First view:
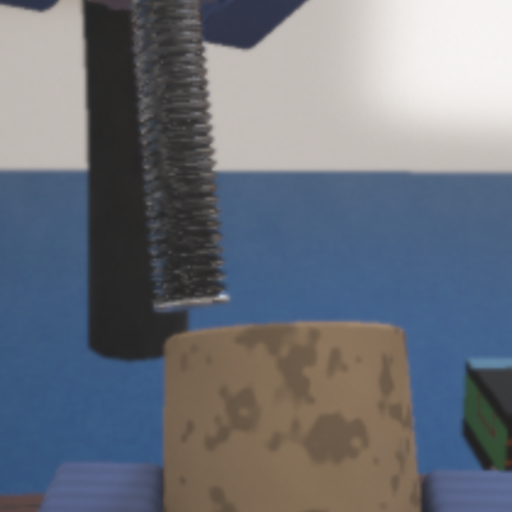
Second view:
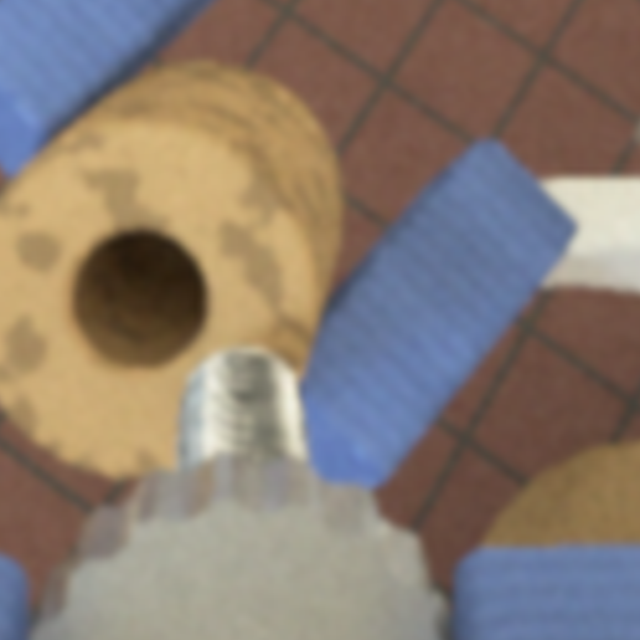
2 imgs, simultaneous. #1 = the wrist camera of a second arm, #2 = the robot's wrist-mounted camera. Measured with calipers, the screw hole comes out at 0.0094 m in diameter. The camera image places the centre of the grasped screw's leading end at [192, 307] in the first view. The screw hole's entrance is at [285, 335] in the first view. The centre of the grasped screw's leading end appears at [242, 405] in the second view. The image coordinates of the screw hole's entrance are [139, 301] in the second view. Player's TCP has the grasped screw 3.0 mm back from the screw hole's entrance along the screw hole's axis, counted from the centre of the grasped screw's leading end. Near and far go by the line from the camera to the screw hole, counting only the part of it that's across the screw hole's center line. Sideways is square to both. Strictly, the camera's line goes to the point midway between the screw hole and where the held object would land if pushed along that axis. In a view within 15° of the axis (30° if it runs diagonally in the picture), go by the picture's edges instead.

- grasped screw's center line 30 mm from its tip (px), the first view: [167, 29]
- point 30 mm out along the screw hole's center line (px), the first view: [275, 59]
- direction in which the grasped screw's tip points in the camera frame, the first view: [0.13, 0.94, -0.30]
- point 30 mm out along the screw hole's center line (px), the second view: [35, 461]
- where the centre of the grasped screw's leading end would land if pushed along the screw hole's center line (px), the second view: [247, 390]
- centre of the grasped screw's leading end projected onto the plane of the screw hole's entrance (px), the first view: [192, 338]

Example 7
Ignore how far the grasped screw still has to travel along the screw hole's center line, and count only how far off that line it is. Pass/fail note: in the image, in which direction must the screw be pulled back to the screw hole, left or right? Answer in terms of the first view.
Right

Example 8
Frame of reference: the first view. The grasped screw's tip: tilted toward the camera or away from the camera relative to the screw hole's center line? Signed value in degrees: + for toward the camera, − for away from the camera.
-4

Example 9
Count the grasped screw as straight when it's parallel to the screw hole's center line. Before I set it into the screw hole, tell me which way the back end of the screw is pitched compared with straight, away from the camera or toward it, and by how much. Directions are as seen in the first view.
Toward the camera by 4°

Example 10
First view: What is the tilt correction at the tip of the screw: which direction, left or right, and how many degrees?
Left, 5°

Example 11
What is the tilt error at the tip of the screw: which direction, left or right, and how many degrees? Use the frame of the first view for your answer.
Right, 5°

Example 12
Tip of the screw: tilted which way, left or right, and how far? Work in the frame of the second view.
6° to the left

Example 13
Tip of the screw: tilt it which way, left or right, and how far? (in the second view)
6° to the right

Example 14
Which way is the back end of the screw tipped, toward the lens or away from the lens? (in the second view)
Toward the lens

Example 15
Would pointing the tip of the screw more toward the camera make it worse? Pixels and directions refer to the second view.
No
